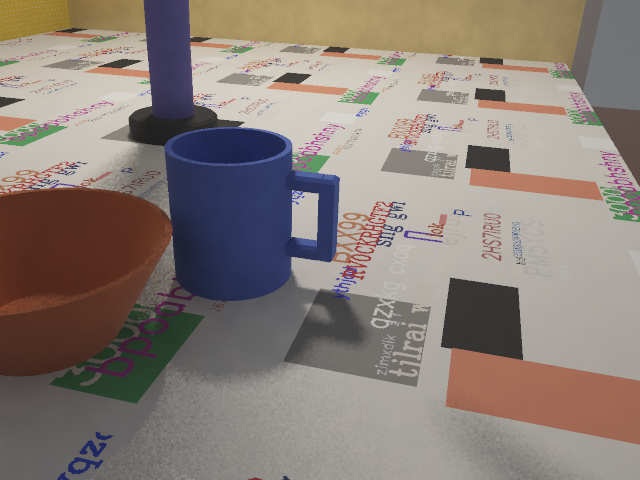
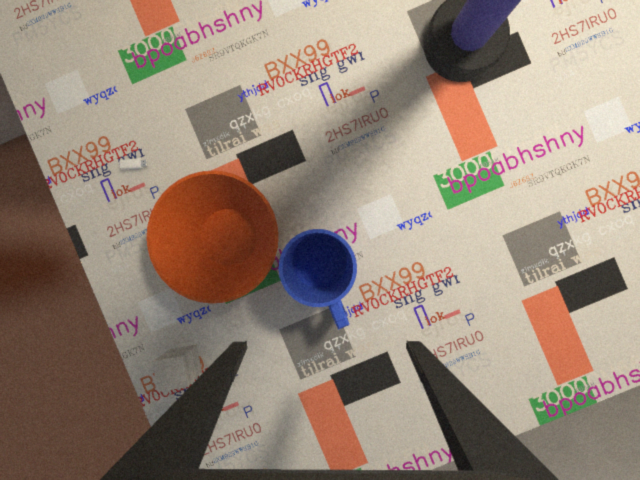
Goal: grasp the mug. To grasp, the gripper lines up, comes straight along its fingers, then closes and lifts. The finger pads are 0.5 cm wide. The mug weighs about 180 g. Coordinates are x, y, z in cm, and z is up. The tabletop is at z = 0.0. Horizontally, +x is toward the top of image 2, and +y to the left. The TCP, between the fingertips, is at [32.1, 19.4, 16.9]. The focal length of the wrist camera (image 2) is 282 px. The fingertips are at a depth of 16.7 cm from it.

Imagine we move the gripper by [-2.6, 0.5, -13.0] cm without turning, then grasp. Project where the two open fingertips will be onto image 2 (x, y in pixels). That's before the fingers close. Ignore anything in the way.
[276, 322] and [365, 321]

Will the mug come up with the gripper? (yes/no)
no
